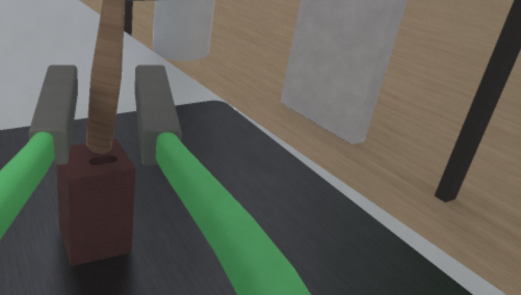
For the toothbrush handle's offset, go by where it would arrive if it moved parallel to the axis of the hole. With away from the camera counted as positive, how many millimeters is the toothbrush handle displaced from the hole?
5 mm
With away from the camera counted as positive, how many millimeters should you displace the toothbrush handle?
-5 mm
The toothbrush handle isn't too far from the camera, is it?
Yes, it is.
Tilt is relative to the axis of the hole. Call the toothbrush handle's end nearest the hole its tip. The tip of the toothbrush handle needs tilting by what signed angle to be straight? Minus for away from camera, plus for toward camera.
+20°
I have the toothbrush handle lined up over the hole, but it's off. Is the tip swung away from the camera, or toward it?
Away from the camera.
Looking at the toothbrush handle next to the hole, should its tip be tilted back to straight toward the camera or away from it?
Its tip should be tilted back toward the camera.
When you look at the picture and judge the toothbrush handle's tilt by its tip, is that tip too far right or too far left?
The tip is too far left.
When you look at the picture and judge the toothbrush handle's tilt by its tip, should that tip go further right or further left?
The tip should go further right.
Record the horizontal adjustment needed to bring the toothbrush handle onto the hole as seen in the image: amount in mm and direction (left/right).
2 mm right
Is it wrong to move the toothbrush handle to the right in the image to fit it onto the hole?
No
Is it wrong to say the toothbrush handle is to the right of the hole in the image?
Yes
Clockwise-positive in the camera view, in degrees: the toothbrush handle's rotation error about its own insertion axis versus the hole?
31°
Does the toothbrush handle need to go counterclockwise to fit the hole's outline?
Yes
